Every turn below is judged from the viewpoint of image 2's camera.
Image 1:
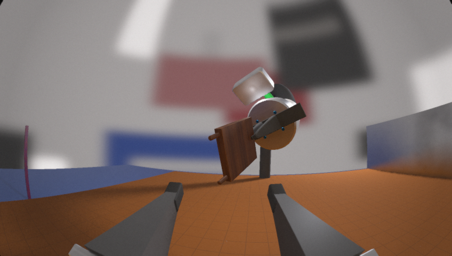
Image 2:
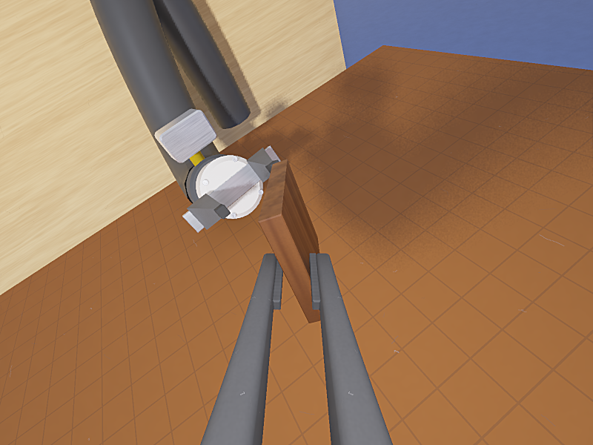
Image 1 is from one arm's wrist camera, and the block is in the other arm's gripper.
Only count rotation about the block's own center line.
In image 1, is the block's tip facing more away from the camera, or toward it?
Toward
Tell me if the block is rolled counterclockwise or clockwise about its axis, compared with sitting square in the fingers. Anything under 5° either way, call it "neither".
Counterclockwise
